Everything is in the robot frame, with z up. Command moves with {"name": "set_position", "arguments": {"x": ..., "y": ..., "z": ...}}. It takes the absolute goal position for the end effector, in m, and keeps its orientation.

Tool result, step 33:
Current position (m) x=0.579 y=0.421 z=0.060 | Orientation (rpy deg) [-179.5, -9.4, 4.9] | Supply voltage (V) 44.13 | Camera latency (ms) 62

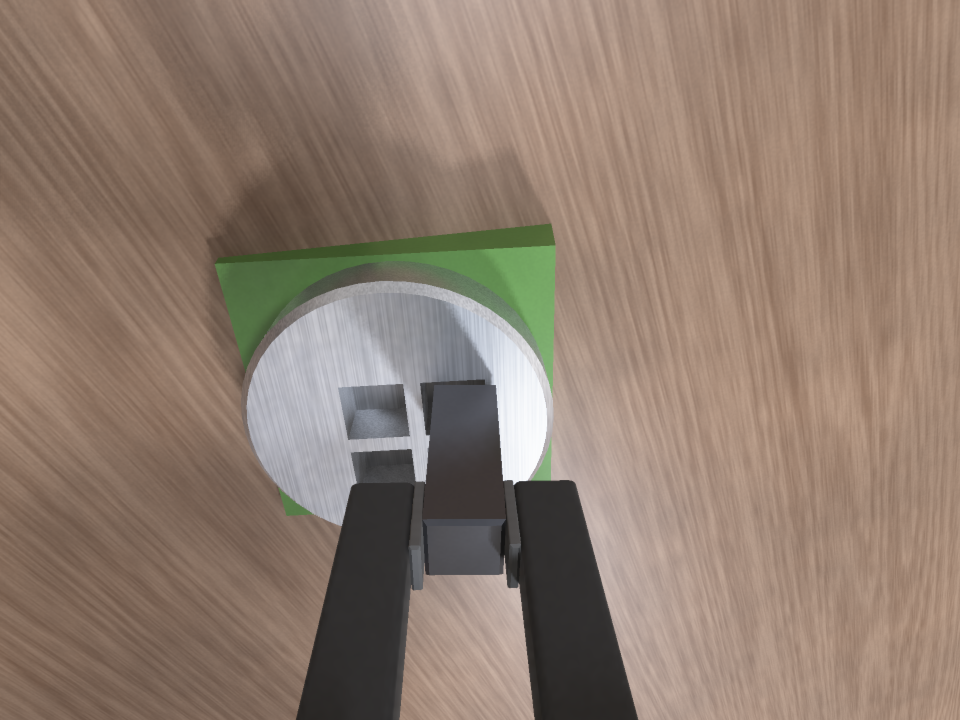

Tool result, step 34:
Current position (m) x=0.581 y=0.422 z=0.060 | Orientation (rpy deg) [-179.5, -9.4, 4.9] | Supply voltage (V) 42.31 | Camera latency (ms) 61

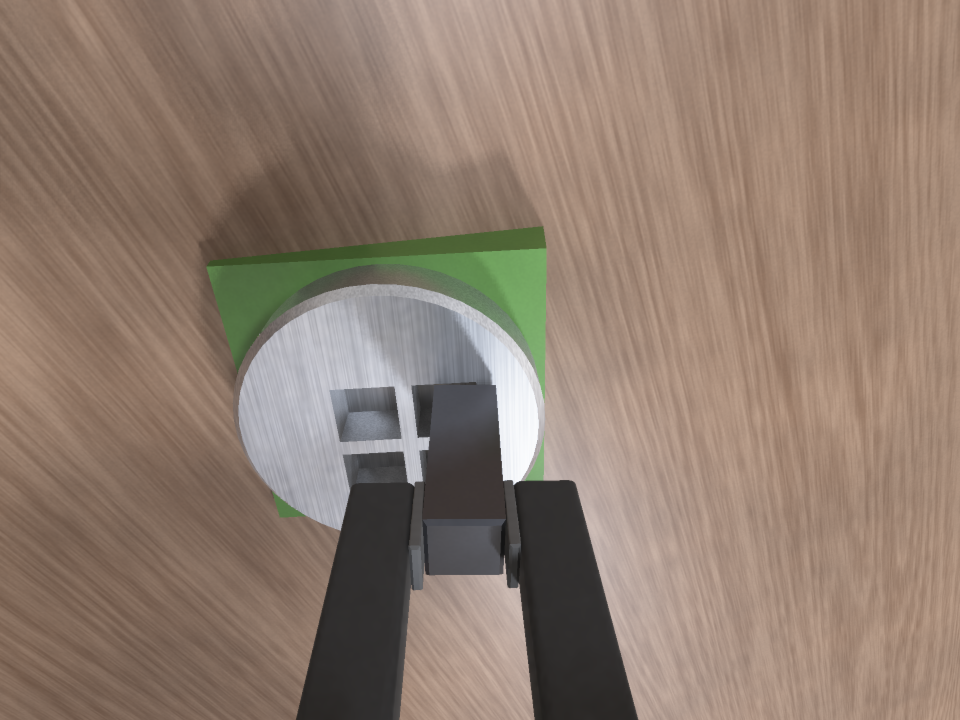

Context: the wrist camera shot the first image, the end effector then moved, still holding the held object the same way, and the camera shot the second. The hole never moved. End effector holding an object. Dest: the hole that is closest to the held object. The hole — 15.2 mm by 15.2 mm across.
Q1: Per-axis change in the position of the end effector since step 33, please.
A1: x=0.002 y=0.001 z=0.000
